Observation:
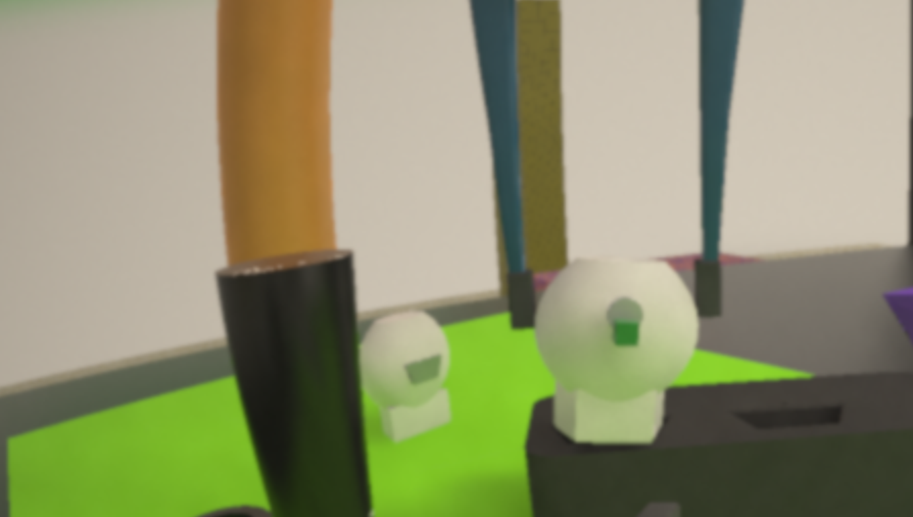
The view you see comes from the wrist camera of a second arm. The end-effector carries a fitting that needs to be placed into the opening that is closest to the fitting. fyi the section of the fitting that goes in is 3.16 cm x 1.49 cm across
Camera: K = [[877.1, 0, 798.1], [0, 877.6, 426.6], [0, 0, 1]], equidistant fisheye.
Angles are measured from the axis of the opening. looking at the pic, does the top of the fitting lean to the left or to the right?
right

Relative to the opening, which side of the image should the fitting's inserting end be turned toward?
Right

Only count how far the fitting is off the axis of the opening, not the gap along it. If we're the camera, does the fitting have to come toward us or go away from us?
away from us

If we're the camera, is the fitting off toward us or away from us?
toward us

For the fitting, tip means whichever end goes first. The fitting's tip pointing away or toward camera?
toward
